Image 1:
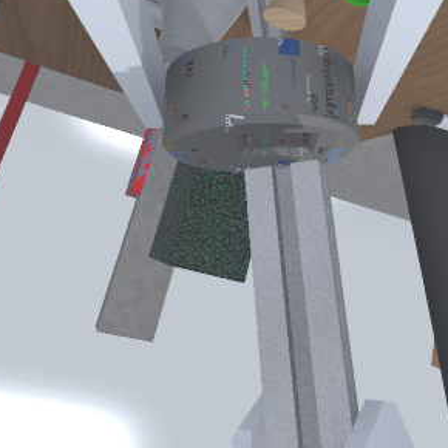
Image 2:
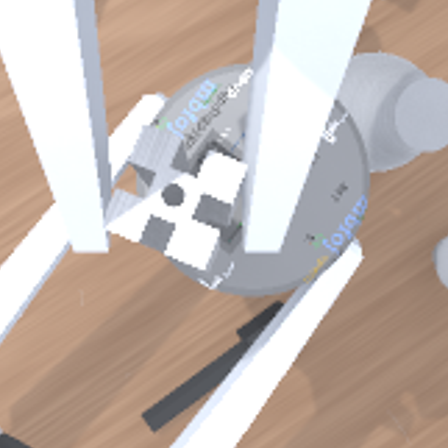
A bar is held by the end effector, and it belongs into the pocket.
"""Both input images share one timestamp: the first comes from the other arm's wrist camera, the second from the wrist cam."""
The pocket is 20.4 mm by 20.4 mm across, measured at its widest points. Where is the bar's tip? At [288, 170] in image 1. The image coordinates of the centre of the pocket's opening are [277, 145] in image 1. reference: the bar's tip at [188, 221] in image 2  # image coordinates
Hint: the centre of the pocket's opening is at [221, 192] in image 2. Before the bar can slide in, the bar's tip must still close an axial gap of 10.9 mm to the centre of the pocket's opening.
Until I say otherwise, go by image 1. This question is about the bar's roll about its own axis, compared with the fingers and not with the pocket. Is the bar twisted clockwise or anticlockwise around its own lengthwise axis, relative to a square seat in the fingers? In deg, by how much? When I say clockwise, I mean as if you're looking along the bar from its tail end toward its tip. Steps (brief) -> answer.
Across its tip, its midline runs from [253, 175] to [323, 165]
Square in the fingers, that would run from [259, 177] to [318, 163]
So it's rolled about 23° clockwise
Answer: 23° clockwise

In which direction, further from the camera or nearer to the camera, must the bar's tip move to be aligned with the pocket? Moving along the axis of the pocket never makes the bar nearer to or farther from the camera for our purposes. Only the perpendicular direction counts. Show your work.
Tip at [288, 170], pocket at [277, 145]
Gap along the axis ≈ 10.9 mm
Pushed straight in, it lands at [286, 133]
Its miss has a component of 10.9 px nearer to the camera
Scale that way ≈ 0.95 px/mm
Offset = 10.9 / 0.95 = 11.5 mm
Answer: Further

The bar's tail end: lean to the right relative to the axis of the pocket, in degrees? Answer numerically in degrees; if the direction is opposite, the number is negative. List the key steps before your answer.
Tip at [288, 170]
50 mm back along its center line: [308, 366]
If it were straight, that would be at [294, 368]
The difference has a component of 14.3 px to the right
At about 4.0 px/mm, that's 14.3 / 4.0 = 3.6 mm
Its tail end leans asin(3.6 / 50) = 4° that way, so its tip points to the left
Answer: 4

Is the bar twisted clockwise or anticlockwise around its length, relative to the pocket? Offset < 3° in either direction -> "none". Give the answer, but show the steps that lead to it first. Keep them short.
Across its tip, its midline runs from [253, 175] to [323, 165]
Matched to the pocket, that would run from [252, 174] to [323, 167]
So it's rolled about 14° anticlockwise
Answer: Anticlockwise

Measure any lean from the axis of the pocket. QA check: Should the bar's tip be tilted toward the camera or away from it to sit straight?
The tip should be tilted 2° away from the camera.

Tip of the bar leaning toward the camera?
Yes

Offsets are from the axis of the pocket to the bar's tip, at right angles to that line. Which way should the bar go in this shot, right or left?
It should go left.
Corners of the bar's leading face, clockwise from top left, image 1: [244, 169], [318, 159], [327, 171], [262, 180]
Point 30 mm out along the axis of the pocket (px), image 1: [280, 244]
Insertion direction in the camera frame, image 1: [-0.03, -0.94, 0.34]
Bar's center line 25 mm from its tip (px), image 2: [184, 214]
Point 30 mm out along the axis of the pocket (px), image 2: [225, 189]
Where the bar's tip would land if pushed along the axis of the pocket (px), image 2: [188, 220]
